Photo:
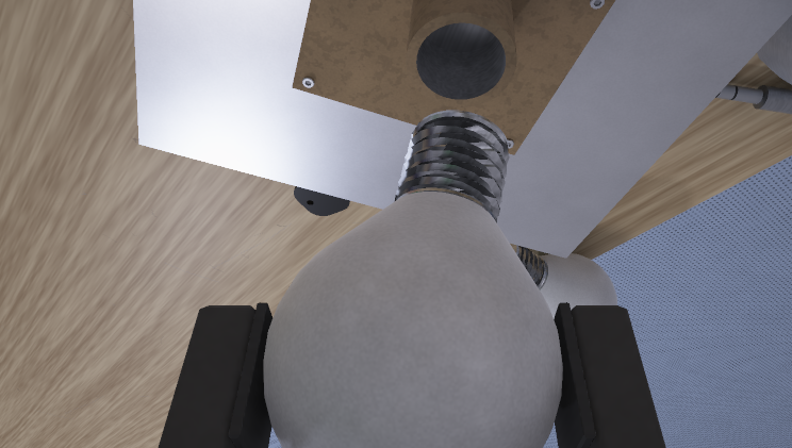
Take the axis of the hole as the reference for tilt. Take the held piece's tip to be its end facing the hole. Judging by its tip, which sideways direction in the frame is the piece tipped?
Right
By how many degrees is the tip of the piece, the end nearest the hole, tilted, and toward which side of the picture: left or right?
8.7° to the right
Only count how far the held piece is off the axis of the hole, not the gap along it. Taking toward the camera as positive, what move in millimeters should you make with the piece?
1 mm
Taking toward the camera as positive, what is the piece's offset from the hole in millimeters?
-1 mm
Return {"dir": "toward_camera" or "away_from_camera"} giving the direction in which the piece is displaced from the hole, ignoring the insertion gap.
{"dir": "away_from_camera"}
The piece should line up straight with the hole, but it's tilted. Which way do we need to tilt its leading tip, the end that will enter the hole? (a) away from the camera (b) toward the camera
a
